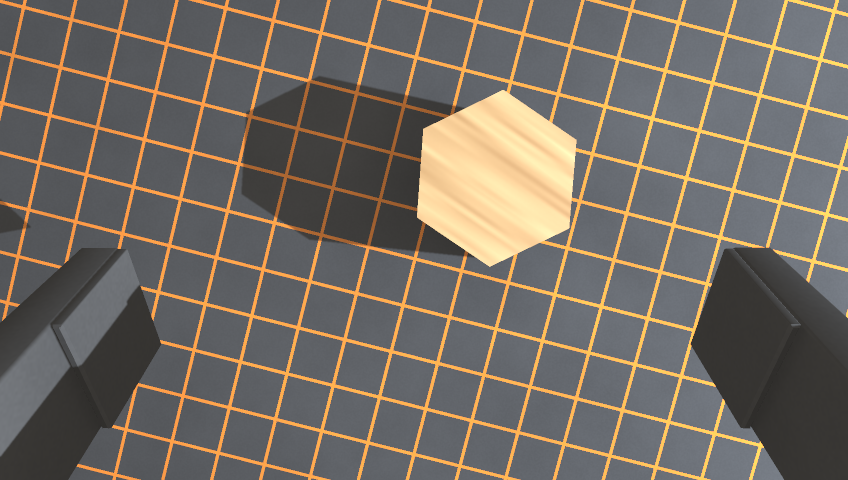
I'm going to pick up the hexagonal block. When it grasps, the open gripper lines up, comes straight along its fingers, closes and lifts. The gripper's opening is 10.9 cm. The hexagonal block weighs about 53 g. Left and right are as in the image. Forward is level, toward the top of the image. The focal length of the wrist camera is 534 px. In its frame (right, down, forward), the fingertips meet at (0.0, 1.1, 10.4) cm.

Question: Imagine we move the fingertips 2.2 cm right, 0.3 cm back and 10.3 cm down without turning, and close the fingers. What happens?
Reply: A finger catches its edge, and pushes it aside.
